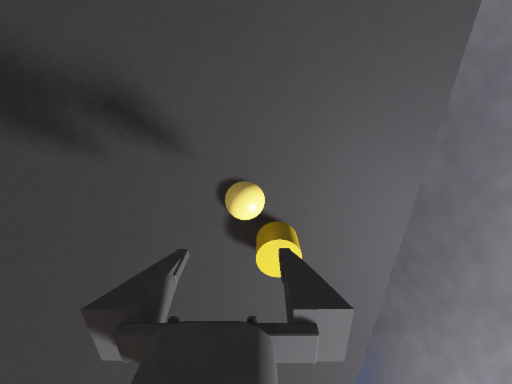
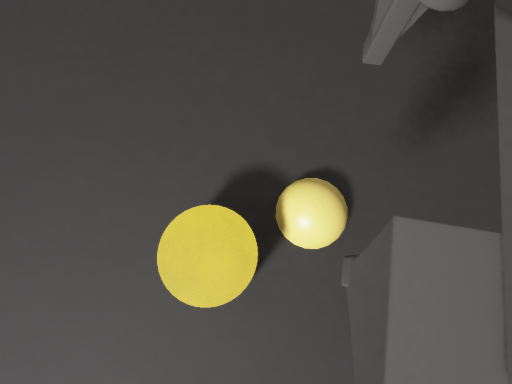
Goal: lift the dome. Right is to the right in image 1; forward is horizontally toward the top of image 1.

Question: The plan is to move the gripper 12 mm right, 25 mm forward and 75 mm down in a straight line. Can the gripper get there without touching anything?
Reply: Yes.
